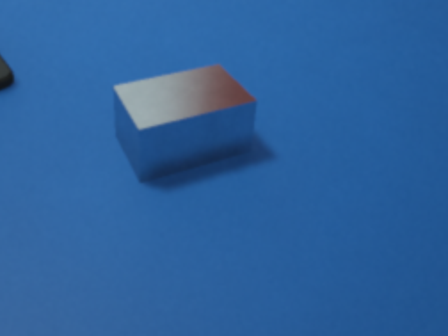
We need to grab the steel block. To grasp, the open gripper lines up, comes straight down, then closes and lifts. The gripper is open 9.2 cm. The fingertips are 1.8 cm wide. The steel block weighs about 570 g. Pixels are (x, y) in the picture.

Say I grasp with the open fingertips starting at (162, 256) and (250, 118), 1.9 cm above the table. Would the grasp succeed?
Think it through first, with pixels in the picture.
Way in: a finger hits the steel block at (237, 88).
Answer: No.
